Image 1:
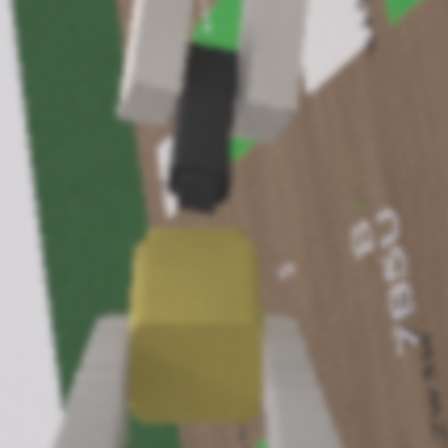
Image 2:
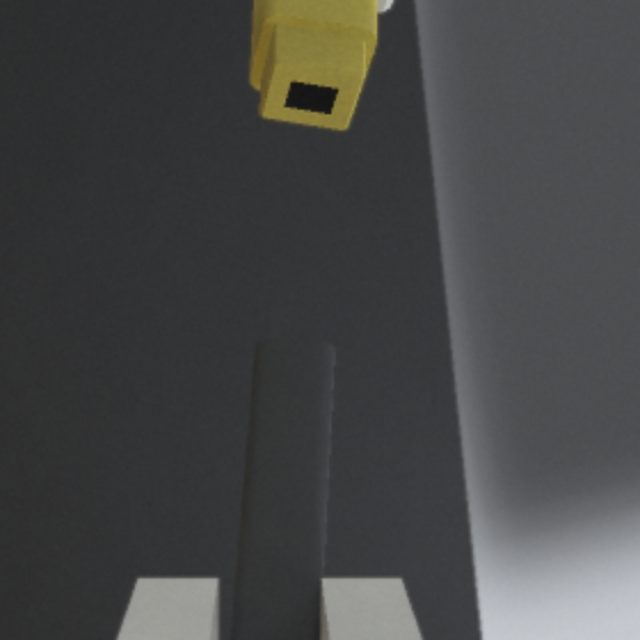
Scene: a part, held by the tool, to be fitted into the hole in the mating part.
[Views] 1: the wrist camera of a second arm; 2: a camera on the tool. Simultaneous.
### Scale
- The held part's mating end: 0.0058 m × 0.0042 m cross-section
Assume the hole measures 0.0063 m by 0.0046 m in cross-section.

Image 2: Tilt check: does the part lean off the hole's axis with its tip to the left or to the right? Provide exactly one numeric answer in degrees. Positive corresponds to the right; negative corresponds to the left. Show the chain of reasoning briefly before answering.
Tip at (296, 316)
30 mm back along its center line: (282, 537)
If it were straight, that would be at (291, 538)
The difference has a component of 9.1 px to the left
At about 8.81 px/mm, that's 9.1 / 8.81 = 1.0 mm
Its rear end leans asin(1.0 / 30) = 2° that way, so its tip points to the right
Final answer: 2
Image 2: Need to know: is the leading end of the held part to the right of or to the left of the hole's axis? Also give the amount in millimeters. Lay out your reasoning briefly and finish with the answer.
Tip at (296, 316), hole at (311, 97)
Gap along the axis ≈ 30.0 mm
Pushed straight in, it lands at (301, 126)
Its miss has a component of 8.7 px to the left
Scale that way ≈ 7.62 px/mm
Offset = 8.7 / 7.62 = 1.1 mm
Final answer: Left, 1.1 mm
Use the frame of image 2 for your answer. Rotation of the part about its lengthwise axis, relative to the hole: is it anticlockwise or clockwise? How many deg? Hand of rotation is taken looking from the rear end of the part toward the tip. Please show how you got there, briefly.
Across its tip, its midline runs from (273, 314) to (320, 317)
Matched to the hole, that would run from (273, 312) to (319, 320)
So it's rolled about 11° anticlockwise
Final answer: Anticlockwise, 11°
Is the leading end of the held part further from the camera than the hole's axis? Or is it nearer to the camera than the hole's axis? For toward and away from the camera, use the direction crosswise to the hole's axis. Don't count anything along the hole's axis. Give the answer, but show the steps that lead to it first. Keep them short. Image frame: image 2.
Image 2: tip at (296, 316), hole at (311, 97)
Image 1: tip at (197, 200), hole at (196, 262)
Let g be the gap along the axis, d the offset away from image 2's camera, and s the offset to the right in image 2
s ≈ -1.1 mm
In image 2 it looks 25.2 mm out along the axis: 0.72 g + 0.69 d = 25.2
In image 1 it looks 9.2 mm out along the axis: 0.46 g - 0.87 d + 0.18 s = 9.2
Solving: g = 30.1 mm, d = 5.1 mm
Final answer: Further
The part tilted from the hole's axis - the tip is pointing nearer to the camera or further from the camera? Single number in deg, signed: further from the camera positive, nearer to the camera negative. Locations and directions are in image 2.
0
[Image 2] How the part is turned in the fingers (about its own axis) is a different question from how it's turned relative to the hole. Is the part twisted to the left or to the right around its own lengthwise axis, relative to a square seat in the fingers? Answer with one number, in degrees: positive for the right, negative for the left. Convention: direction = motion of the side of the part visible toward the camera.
0
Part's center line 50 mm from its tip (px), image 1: (207, 81)
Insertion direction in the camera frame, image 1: [0.00, 0.40, -0.92]
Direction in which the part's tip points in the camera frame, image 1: [-0.03, 0.40, -0.92]
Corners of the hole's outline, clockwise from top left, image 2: (291, 80), (339, 88), (330, 114), (283, 106)
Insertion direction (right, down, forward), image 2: [0.03, -0.92, 0.40]
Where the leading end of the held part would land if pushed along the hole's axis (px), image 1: (197, 299)
